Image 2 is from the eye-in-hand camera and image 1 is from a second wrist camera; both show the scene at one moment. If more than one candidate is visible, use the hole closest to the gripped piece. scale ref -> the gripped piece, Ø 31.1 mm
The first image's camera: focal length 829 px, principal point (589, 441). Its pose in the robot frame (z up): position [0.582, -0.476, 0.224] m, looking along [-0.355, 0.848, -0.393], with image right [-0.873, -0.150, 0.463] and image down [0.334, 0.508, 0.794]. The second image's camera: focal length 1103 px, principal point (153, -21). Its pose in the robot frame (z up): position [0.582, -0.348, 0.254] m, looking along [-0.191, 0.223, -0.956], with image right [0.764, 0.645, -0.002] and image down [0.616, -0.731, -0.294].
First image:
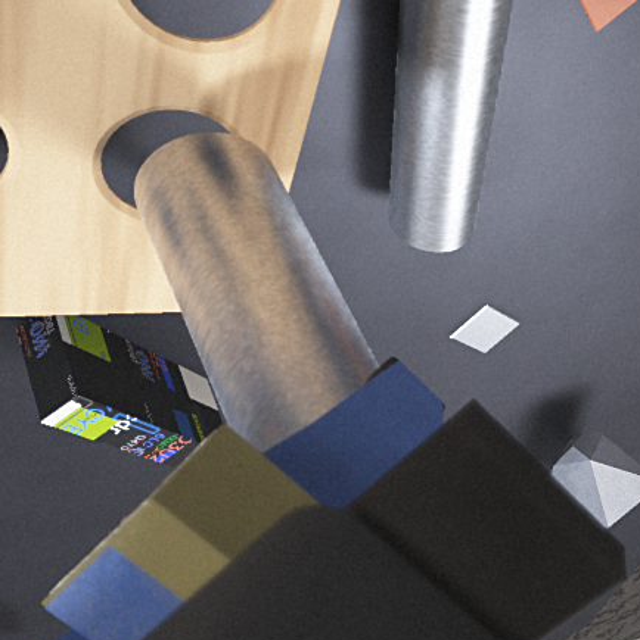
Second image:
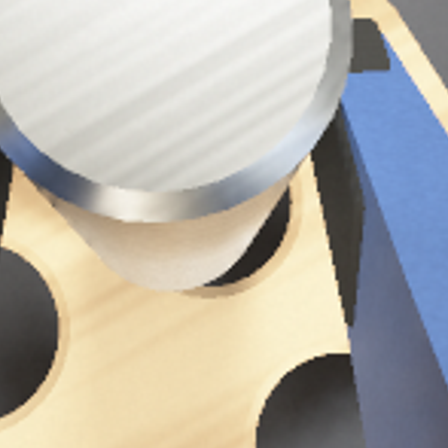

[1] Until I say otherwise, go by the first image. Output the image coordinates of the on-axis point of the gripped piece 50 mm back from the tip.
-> (281, 343)
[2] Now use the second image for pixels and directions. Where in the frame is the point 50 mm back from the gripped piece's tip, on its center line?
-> (165, 149)
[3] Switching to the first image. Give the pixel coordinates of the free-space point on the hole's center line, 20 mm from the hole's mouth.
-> (198, 226)
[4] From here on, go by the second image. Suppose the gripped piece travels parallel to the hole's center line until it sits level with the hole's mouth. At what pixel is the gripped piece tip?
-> (168, 206)
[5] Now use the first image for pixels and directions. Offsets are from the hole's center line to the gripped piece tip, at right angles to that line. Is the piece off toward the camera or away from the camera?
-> toward the camera
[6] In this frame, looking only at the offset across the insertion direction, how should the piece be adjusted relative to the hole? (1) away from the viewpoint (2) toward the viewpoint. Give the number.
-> 1
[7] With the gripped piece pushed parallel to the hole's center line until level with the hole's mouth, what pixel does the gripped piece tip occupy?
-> (190, 145)
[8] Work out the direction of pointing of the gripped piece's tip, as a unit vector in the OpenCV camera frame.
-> [-0.49, -0.79, 0.38]
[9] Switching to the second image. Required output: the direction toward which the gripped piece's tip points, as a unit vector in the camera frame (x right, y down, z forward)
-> [0.02, 0.32, 0.95]
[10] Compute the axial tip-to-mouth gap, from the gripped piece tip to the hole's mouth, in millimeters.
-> 13.4 mm
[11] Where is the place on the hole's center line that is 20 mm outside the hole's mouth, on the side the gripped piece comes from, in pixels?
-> (213, 186)
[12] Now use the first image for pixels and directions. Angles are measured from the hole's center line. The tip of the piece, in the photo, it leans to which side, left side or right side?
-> left
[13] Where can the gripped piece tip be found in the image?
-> (205, 183)
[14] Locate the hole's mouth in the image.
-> (175, 168)
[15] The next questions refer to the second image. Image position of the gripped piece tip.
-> (169, 198)
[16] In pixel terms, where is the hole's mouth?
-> (207, 199)
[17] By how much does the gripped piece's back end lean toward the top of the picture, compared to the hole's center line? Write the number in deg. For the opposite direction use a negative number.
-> +1.4
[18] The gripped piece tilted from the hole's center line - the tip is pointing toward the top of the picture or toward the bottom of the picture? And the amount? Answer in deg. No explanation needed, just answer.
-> down, 1.4°
